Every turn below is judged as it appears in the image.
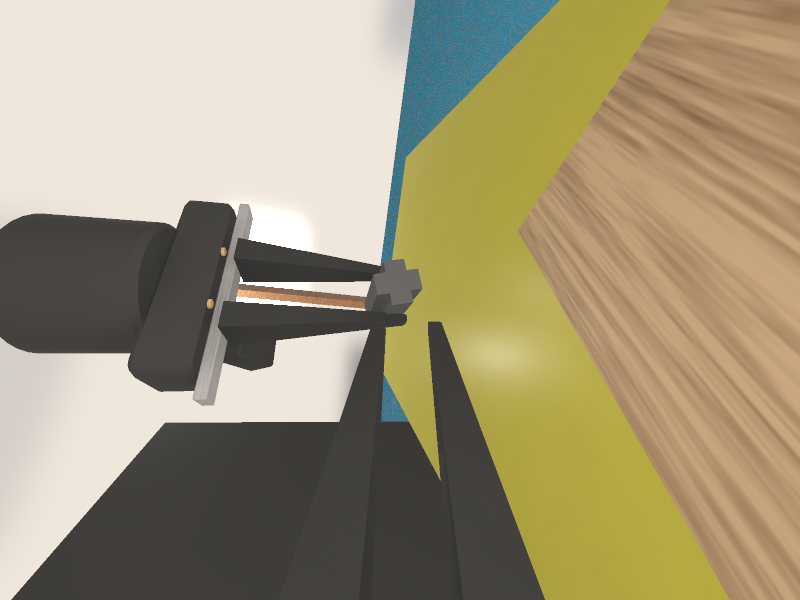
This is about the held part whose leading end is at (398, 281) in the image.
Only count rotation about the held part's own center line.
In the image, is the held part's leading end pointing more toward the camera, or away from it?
toward
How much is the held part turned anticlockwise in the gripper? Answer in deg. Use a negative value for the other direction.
9.8
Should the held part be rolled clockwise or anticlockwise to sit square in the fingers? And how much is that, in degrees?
clockwise, 9.8°
